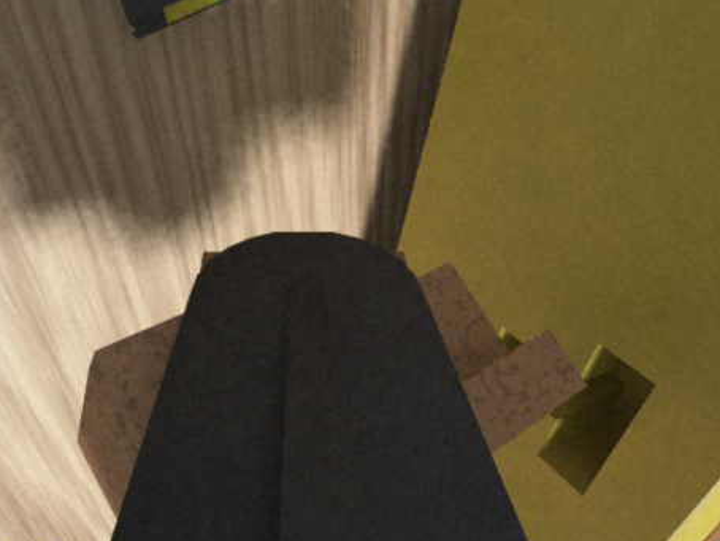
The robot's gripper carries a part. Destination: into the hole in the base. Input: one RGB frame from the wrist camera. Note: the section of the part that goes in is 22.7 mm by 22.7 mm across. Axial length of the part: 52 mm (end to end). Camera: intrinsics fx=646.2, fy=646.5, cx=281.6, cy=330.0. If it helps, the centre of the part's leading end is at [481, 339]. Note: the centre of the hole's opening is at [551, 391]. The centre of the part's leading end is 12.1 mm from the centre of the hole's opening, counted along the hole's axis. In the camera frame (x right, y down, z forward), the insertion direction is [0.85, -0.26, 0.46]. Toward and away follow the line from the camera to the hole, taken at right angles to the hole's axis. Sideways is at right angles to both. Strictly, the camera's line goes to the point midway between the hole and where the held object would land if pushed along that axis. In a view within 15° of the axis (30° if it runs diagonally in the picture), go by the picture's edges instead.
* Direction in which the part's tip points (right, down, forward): [0.81, -0.39, 0.45]
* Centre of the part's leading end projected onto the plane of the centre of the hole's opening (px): [539, 317]

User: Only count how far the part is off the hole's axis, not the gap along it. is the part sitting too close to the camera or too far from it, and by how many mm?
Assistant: too close to the camera, 4 mm

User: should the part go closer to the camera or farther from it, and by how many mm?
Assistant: farther from the camera, 4 mm

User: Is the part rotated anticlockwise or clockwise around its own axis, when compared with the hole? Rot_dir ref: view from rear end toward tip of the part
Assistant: Clockwise

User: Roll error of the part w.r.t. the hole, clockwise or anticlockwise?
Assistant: Clockwise

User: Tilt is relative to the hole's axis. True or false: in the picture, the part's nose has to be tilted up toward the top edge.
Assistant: False

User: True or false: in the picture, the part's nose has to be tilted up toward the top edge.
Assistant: False
